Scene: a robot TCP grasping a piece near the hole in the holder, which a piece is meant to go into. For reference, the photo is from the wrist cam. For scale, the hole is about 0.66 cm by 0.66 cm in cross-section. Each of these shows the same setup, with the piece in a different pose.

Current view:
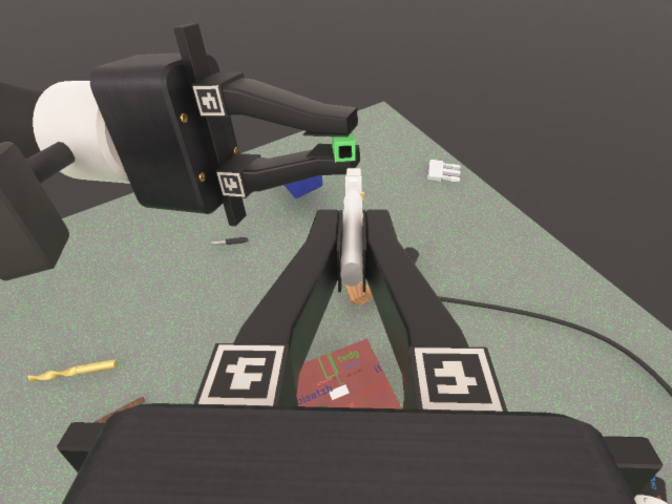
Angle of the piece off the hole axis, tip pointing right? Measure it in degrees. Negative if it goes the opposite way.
7
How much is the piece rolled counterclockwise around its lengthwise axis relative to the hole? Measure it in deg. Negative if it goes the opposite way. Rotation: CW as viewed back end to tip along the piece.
0
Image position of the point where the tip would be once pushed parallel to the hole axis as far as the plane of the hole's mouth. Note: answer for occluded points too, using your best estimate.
(348, 155)
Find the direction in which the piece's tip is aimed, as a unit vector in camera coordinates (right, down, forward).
[0.05, -0.60, 0.80]

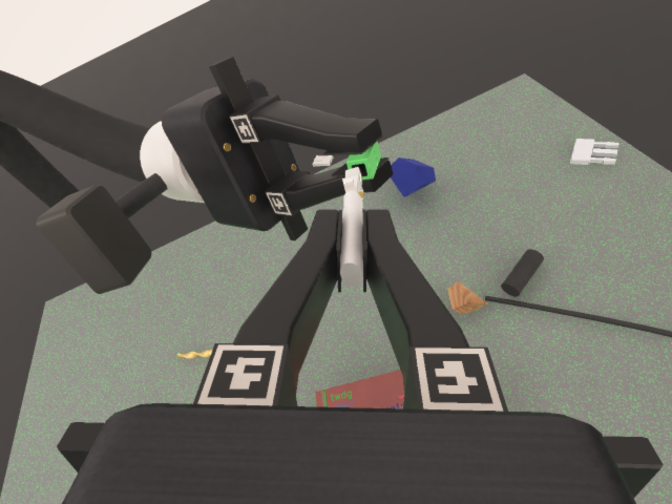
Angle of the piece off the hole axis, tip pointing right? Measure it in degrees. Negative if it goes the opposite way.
-10
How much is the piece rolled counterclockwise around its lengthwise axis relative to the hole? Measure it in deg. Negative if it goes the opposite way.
2
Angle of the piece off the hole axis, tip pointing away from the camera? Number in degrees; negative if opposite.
7
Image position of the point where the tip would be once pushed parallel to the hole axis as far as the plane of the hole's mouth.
(355, 171)
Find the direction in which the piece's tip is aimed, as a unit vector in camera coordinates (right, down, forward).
[0.05, -0.60, 0.80]

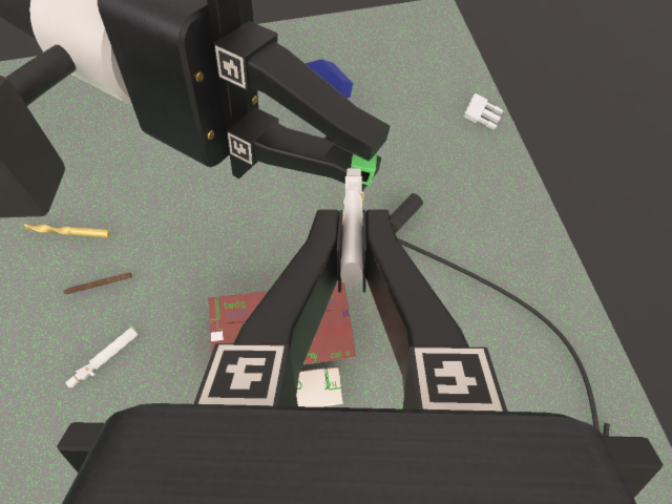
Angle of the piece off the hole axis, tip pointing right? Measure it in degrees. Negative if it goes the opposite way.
-3
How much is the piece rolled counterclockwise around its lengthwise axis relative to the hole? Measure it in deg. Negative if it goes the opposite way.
13
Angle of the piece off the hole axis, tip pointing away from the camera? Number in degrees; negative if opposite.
20
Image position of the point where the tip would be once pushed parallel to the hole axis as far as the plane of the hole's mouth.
(354, 172)
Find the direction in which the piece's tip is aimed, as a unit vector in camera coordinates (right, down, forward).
[0.05, -0.60, 0.80]

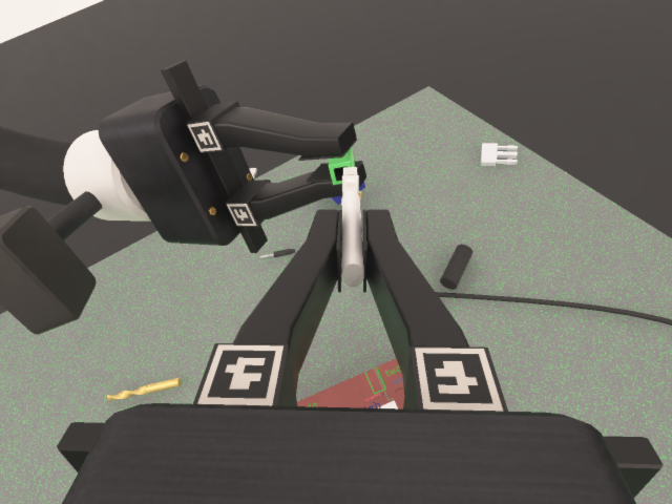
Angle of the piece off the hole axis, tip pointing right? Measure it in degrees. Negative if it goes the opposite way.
0
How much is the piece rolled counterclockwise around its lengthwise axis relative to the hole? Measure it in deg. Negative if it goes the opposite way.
-10
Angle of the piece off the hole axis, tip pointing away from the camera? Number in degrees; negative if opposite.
0
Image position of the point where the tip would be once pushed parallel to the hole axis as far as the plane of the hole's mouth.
(350, 172)
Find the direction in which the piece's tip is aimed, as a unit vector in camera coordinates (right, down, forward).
[0.02, -0.61, 0.79]

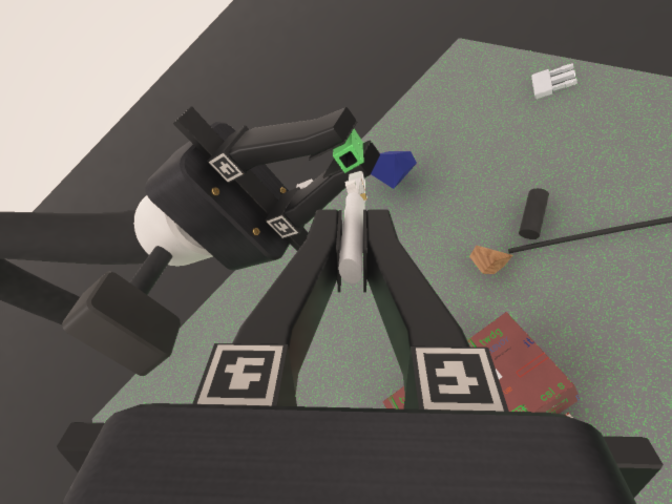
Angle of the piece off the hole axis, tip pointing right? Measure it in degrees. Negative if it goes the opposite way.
3
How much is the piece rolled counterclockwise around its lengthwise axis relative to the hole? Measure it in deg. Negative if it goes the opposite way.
-14
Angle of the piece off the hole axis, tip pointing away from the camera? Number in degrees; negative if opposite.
4
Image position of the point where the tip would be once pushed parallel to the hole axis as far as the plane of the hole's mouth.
(357, 172)
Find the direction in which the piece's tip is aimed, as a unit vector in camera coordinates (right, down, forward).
[0.08, -0.56, 0.83]

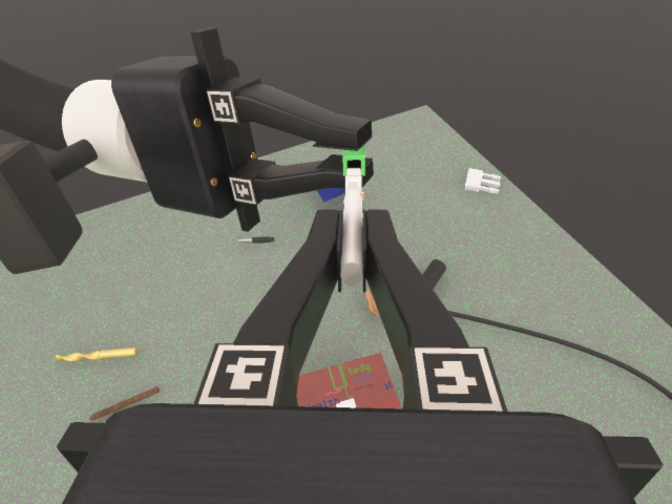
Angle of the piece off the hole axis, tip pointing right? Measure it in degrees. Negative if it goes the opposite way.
0
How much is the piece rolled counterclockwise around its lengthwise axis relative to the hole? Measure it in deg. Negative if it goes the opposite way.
0
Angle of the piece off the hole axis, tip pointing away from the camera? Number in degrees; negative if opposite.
0
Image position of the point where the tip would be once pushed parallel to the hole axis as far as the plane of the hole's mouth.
(354, 166)
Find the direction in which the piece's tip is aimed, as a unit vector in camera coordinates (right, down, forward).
[0.05, -0.60, 0.80]

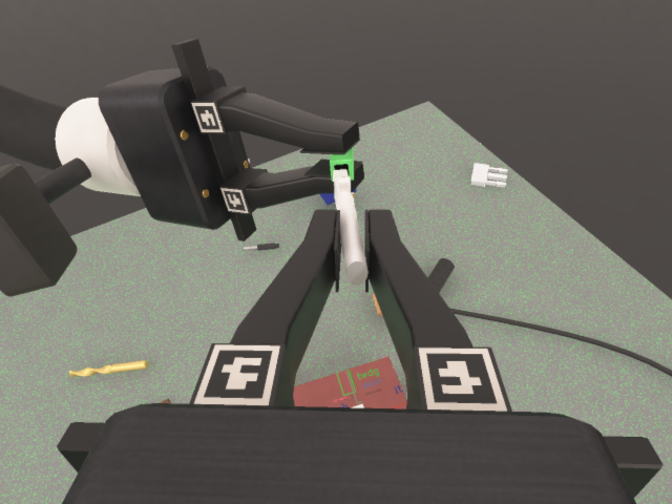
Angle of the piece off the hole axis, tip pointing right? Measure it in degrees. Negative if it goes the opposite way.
-6
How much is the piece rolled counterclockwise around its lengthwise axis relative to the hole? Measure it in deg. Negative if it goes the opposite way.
-3
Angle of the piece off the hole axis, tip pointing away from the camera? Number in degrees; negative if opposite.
1
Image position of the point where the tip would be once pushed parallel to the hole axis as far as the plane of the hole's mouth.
(340, 172)
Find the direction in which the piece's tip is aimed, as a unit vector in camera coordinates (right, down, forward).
[-0.06, -0.58, 0.81]

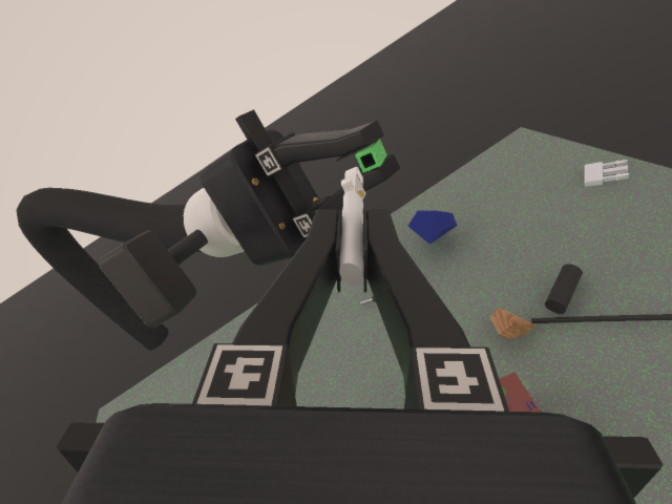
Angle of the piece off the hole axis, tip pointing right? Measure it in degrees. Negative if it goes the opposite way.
-11
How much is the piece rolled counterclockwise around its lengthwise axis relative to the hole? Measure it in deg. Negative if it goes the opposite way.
-1
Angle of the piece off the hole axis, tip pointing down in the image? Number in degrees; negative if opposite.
-10
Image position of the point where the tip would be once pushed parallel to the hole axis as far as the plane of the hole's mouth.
(365, 157)
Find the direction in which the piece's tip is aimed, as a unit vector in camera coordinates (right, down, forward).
[0.05, -0.60, 0.80]
